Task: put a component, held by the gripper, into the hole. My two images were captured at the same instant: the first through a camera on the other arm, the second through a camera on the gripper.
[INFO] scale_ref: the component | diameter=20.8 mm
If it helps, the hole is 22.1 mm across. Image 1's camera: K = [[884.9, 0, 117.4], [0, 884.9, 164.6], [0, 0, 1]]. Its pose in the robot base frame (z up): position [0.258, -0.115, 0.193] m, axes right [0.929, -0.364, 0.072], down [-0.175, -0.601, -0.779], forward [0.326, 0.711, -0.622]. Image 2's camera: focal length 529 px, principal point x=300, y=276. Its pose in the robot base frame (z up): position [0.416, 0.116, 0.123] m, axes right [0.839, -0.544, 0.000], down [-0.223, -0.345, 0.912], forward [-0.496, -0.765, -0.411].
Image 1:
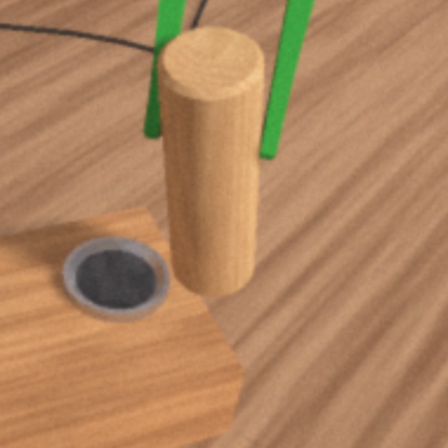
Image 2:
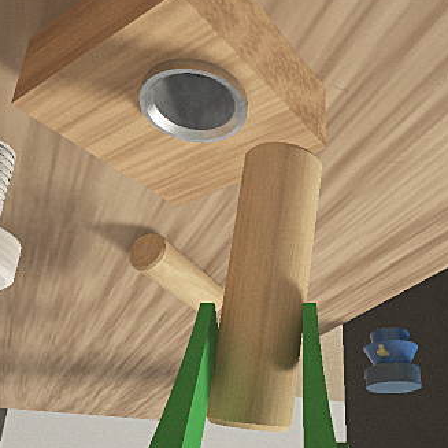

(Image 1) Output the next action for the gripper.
Tilt the component's back end 7° to the right and 11° away from the viewer, pivoting on its tip. Shift the component 24.4 mm to the left and 5.2 mm away from the viewer. Then guide it straight in.
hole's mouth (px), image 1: x=116, y=273
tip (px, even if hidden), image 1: x=212, y=264
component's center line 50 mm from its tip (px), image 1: x=211, y=128
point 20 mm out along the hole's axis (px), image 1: x=122, y=218
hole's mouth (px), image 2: x=194, y=109
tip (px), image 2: x=284, y=158
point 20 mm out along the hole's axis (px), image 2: x=187, y=169
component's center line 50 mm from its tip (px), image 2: x=259, y=343
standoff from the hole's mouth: 13.5 mm
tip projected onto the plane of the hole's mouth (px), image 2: x=284, y=118
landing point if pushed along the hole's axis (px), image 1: x=205, y=301

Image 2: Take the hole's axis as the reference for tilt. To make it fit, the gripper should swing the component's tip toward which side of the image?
Left

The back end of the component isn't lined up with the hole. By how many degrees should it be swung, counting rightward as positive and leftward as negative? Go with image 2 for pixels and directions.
+5°
